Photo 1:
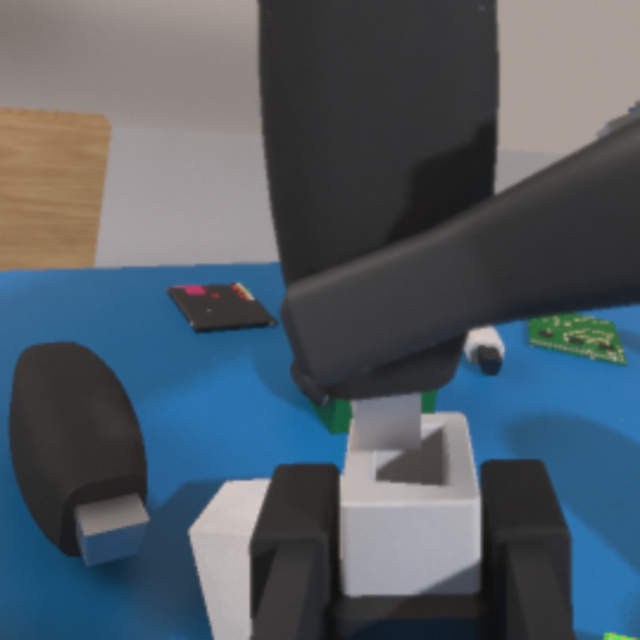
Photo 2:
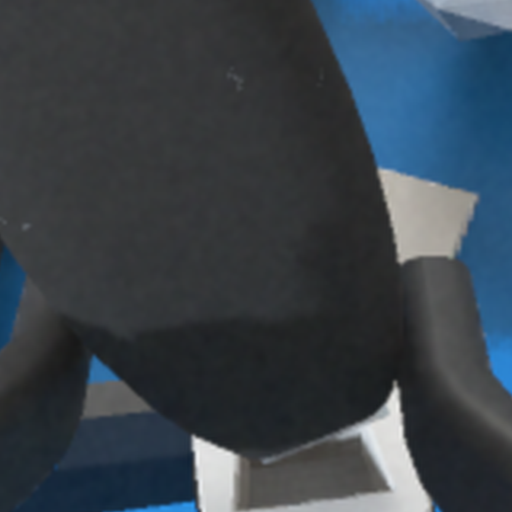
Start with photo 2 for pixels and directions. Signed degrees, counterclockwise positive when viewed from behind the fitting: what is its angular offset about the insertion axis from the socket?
+9

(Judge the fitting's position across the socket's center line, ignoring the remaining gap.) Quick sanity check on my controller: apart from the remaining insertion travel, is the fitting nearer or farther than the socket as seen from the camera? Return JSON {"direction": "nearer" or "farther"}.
{"direction": "farther"}

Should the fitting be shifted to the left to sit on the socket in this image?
Yes

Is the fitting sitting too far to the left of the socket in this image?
No

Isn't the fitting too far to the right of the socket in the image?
Yes

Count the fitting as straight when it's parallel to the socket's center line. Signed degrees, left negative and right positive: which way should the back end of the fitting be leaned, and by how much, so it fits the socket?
+11°
